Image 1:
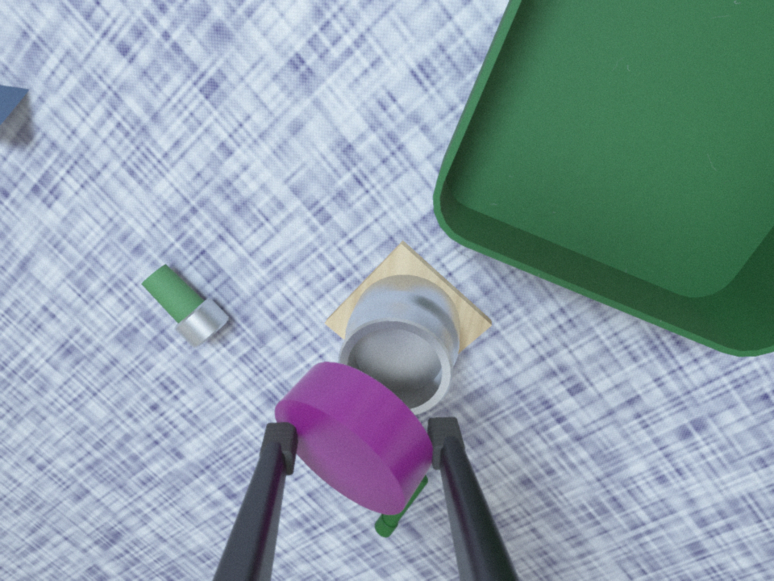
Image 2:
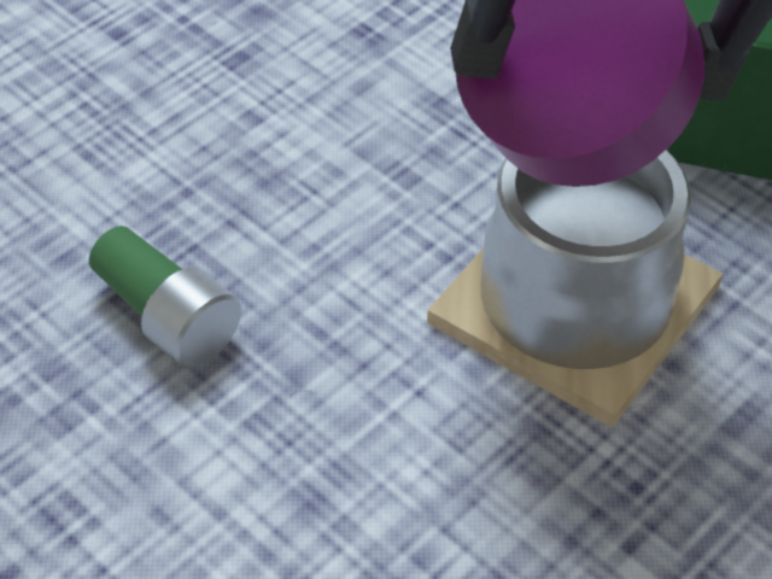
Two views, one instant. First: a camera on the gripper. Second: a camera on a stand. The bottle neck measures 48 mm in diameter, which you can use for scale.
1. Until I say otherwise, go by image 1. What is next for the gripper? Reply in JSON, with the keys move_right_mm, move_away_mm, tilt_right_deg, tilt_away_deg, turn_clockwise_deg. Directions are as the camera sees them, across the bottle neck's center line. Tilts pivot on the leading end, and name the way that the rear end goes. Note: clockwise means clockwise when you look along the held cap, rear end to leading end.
{"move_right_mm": 4.9, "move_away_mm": 1.0, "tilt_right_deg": 21, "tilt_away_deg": -24, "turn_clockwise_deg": 0}
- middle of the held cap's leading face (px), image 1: (367, 418)
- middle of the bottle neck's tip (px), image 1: (394, 370)
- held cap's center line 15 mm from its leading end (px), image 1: (342, 451)
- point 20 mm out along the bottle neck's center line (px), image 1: (387, 399)
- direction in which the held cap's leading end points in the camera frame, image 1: [0.55, -0.59, 0.59]
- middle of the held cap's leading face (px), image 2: (590, 78)
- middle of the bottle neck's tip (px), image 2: (594, 186)
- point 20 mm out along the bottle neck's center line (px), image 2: (603, 128)
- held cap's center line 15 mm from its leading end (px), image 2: (571, 51)
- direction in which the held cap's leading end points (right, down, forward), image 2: [0.39, 0.28, 0.88]
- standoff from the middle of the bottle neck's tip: 34.6 mm
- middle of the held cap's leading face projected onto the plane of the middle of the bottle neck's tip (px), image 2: (574, 181)
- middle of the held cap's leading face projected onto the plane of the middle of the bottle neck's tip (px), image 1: (383, 365)
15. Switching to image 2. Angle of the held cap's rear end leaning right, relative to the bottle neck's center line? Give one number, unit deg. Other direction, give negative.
-19
